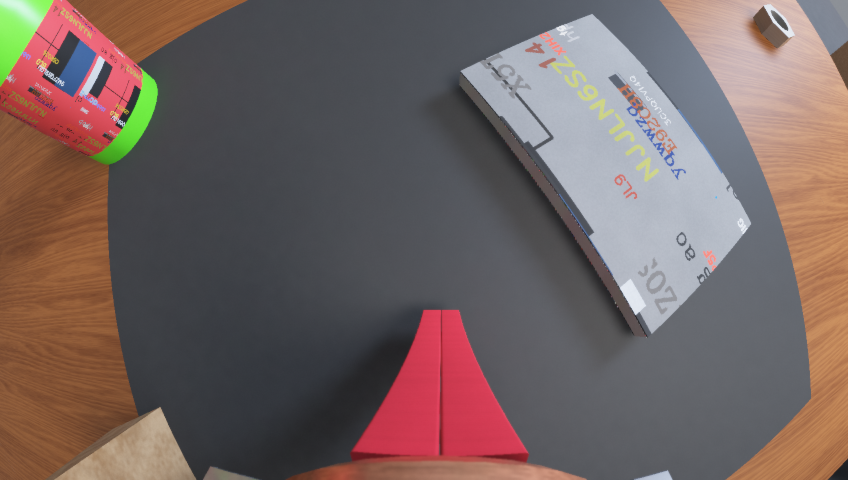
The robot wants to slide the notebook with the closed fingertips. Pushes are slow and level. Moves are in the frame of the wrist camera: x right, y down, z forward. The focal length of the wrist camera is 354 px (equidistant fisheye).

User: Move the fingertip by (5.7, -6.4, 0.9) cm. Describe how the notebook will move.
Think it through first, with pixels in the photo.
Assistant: The push goes from (441, 319) to (579, 149).
In the photo, it goes mostly up.
The center of mass is at (623, 151).
The push's line passes left of the center of mass.
Pushing up, left of the center of mass, turns it clockwise.
Answer: It slides, and turns clockwise by about 10° (seen from above).
